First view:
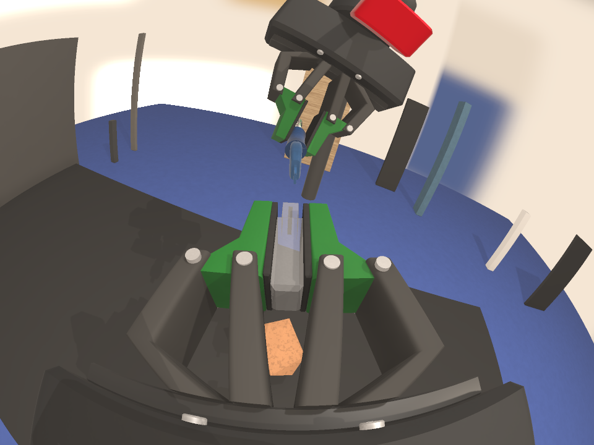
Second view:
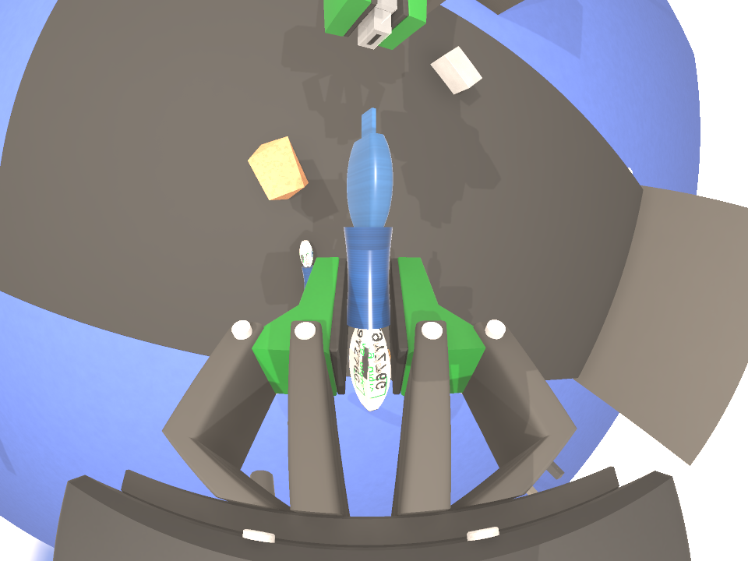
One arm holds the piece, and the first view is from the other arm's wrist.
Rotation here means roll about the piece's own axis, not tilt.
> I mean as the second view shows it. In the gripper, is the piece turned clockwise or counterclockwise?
clockwise

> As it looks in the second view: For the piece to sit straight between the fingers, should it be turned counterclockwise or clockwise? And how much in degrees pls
27 deg counterclockwise
